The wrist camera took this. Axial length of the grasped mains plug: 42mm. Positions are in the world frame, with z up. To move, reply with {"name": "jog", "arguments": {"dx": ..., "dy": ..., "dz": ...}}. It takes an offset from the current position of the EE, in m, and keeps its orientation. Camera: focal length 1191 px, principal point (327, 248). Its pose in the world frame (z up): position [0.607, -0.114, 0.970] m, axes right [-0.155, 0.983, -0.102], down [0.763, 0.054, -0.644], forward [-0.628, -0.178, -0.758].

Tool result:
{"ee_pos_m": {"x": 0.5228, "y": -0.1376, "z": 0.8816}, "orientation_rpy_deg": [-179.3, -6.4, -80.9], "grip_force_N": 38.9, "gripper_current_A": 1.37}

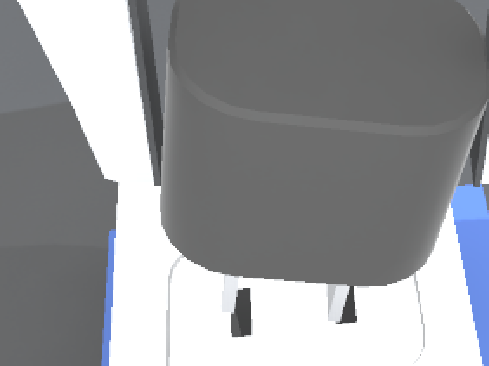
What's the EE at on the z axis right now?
0.8816

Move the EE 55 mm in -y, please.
{"name": "jog", "arguments": {"dx": 0.0000, "dy": -0.0550, "dz": 0.0000}}

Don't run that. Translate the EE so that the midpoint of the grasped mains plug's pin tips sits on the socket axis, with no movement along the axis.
{"name": "jog", "arguments": {"dx": -0.0003, "dy": 0.0011, "dz": 0.0000}}
